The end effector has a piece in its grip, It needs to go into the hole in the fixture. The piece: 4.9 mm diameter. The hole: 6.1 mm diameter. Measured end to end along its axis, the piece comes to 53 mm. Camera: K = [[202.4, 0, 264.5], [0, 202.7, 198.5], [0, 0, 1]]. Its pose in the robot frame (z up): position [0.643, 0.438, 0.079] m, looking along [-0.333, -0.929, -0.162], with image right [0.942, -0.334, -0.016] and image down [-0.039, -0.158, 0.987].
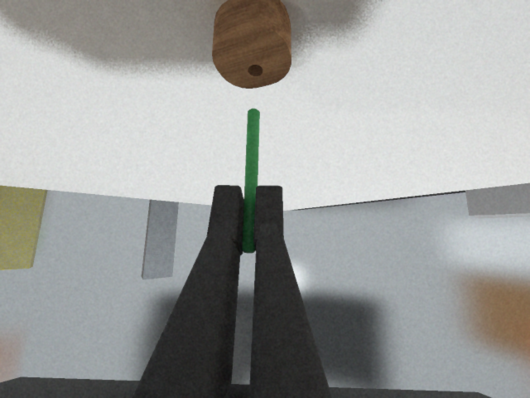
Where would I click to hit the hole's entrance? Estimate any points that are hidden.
[255, 70]

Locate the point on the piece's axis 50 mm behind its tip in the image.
[249, 242]

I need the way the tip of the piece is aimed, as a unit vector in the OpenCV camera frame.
[0.02, -0.99, 0.16]

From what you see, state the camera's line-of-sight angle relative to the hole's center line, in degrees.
48.5°

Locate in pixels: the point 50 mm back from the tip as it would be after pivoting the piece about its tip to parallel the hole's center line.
[250, 242]

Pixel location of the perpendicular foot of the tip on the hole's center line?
[254, 111]

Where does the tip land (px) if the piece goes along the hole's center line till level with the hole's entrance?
[254, 69]

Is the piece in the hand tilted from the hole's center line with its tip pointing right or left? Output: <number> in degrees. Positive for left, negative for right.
-0.4

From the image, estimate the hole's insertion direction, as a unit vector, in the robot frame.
[0.00, 0.00, -1.00]

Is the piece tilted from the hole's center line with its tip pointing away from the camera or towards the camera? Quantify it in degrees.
Towards, 0.4°

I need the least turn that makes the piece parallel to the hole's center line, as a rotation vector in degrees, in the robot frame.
[0, 1, 0]

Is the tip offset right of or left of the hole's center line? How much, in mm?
0 mm

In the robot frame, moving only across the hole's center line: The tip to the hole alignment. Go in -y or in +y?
-y

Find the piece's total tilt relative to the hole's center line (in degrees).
0.6°
